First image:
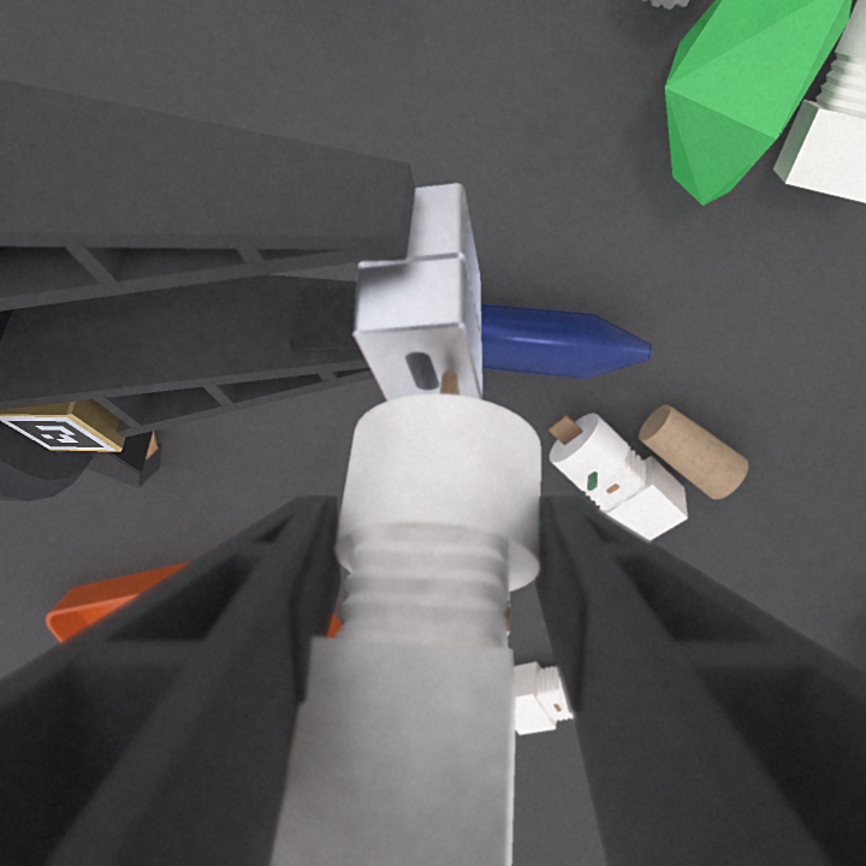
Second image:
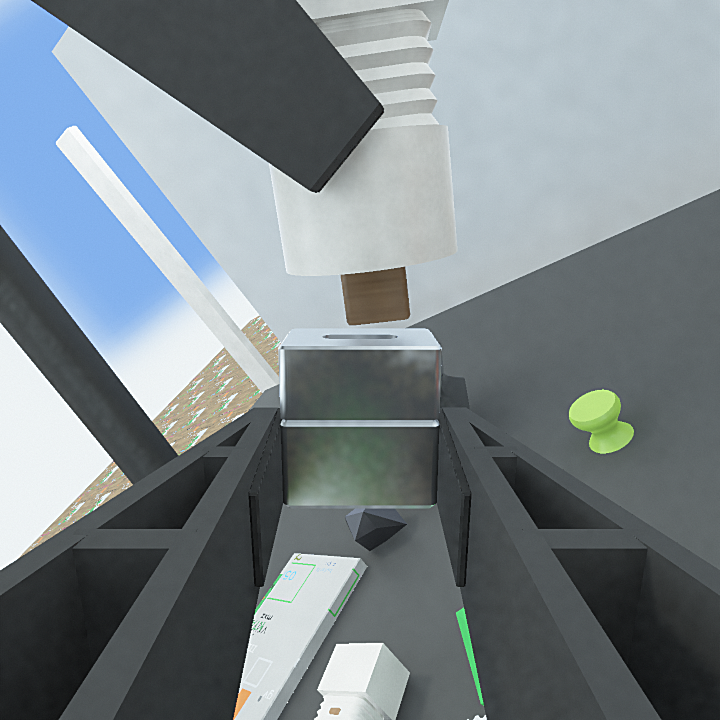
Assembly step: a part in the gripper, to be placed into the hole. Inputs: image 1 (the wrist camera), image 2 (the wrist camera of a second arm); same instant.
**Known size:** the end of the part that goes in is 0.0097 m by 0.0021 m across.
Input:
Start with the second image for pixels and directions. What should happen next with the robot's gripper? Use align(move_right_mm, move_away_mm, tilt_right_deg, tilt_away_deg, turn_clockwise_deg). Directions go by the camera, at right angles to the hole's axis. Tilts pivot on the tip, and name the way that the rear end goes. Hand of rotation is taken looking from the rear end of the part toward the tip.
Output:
align(-2.8, -3.7, 7, 3, -3)

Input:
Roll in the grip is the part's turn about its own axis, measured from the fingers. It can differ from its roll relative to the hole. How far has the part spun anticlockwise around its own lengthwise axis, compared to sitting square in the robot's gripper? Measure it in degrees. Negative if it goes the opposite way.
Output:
+6
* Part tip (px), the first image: (452, 390)
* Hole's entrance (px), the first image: (422, 372)
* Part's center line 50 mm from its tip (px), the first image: (416, 781)
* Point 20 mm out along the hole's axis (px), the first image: (420, 508)
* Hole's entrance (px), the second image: (360, 336)
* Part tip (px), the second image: (378, 321)
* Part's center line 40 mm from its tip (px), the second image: (343, 27)
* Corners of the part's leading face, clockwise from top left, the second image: (349, 323), (408, 316), (408, 319), (348, 326)
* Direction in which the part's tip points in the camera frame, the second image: [0.13, 0.95, 0.28]
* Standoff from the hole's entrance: 1.7 mm
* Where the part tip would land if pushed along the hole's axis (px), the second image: (378, 332)
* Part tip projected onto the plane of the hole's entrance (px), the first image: (452, 379)

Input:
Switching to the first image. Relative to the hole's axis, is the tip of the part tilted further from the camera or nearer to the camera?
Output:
Further

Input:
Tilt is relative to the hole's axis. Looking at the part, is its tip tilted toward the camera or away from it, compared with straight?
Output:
away
